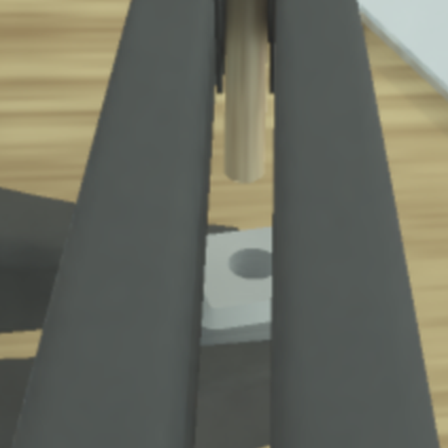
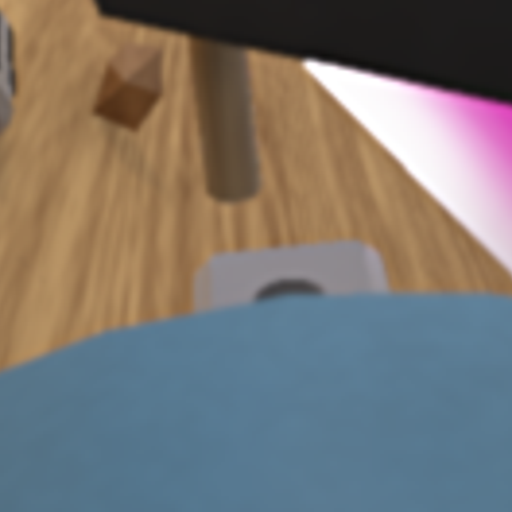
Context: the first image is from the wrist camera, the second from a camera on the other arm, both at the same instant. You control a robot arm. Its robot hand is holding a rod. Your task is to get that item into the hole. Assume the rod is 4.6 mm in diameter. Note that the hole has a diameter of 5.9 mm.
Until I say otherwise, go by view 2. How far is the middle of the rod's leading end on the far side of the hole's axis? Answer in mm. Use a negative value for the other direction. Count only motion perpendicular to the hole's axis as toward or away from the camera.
-1

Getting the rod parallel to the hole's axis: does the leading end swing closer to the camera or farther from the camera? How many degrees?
closer, 2 degrees

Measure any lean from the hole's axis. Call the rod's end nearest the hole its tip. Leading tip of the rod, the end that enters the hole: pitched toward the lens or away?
Away

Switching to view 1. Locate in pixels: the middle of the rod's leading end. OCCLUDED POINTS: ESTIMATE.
[244, 174]

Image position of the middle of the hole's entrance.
[253, 263]

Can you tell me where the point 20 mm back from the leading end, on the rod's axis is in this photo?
[246, 19]

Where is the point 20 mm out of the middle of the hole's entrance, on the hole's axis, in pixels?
[262, 111]

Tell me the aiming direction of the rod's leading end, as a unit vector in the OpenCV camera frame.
[-0.02, 0.92, 0.39]

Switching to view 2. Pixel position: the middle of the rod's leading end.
[234, 192]

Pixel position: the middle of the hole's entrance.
[289, 299]

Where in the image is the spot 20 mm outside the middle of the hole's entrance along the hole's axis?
[261, 62]

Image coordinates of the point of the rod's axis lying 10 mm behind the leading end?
[220, 75]

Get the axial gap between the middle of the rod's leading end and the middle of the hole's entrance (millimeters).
10 mm

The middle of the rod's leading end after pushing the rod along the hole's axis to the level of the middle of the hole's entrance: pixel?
[248, 307]

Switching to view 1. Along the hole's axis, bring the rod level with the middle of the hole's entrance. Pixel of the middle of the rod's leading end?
[240, 246]

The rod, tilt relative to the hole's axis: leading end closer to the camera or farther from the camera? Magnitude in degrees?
farther, 1 degree
